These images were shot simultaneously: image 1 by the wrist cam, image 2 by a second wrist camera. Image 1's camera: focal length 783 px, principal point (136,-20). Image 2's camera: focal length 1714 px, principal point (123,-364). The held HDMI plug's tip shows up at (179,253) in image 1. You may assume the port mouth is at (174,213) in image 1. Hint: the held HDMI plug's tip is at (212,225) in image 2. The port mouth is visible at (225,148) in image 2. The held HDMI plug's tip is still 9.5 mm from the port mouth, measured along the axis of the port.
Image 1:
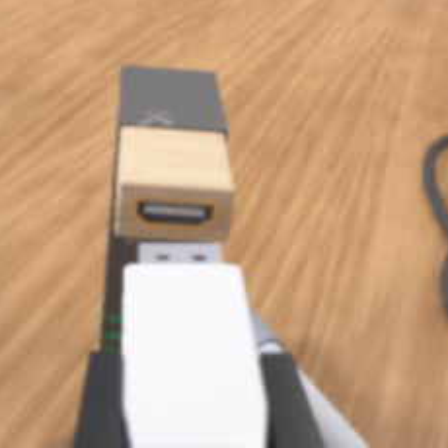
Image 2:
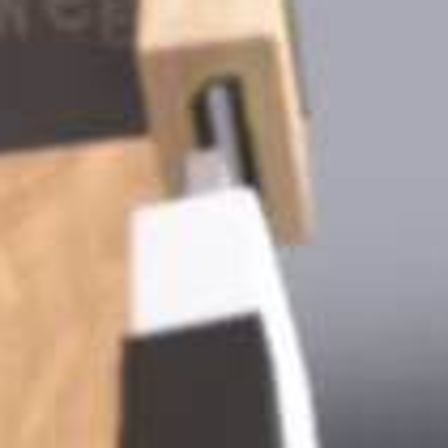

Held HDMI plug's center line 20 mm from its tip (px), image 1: (186,336)
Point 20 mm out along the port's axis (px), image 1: (179,288)
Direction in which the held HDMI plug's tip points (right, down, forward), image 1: [0.00, -0.29, 0.96]
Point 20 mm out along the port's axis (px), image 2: (230,304)
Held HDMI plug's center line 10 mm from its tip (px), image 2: (218,307)
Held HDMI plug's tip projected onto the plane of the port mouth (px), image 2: (210,155)
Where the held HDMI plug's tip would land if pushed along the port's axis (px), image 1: (176,220)

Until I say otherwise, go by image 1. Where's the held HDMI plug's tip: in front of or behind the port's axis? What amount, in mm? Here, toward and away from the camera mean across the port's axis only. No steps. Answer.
1 mm behind

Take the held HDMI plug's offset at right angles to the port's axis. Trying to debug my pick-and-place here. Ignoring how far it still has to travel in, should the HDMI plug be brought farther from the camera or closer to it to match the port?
Closer

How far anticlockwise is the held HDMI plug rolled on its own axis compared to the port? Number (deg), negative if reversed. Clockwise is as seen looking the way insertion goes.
4

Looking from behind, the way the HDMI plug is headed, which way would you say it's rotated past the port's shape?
Counterclockwise.

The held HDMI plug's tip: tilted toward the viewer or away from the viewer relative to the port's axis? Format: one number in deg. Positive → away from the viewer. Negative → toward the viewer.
2

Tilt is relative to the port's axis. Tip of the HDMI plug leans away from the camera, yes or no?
Yes

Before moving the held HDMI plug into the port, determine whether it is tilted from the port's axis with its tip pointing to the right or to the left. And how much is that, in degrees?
0°
